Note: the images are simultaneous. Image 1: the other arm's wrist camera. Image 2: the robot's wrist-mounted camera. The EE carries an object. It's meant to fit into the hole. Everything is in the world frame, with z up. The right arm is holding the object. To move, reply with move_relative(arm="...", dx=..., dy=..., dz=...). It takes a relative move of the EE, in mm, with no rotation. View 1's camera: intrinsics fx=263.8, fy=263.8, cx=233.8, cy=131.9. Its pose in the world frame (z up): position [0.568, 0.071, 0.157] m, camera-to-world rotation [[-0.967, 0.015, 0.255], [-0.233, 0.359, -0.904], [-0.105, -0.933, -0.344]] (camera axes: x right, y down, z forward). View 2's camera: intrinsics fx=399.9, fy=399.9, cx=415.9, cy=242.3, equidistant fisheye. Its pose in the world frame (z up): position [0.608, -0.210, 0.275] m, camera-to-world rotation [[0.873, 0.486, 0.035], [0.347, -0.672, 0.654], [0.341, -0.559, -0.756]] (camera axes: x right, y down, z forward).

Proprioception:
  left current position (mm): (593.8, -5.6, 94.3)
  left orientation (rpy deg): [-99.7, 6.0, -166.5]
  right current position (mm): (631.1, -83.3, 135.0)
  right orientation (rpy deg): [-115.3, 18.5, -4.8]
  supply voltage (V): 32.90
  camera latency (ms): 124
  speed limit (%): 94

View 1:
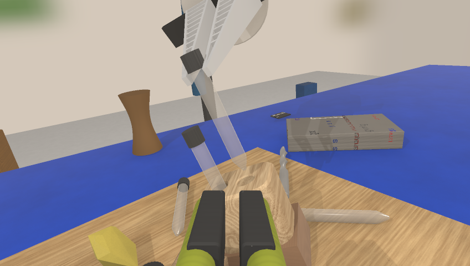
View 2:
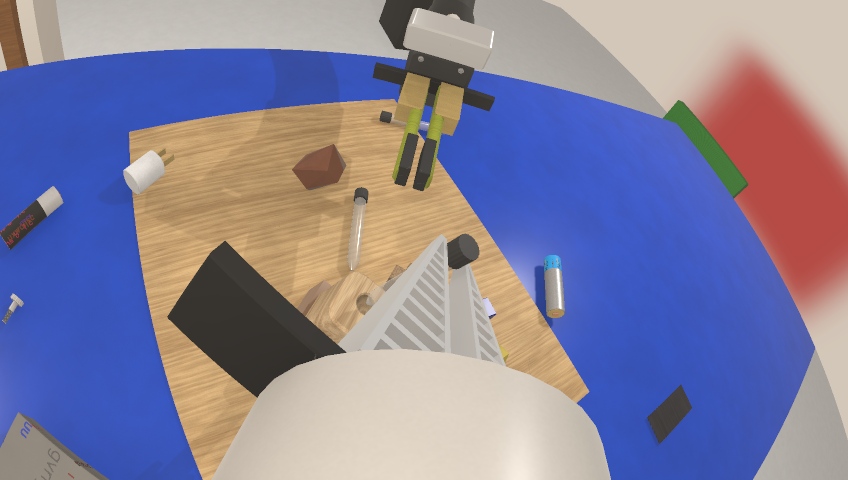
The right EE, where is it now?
(631.1, -83.3, 135.0)
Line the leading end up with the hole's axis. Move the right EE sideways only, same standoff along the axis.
move_relative(arm="right", dx=2.0, dy=2.5, dz=-0.7)
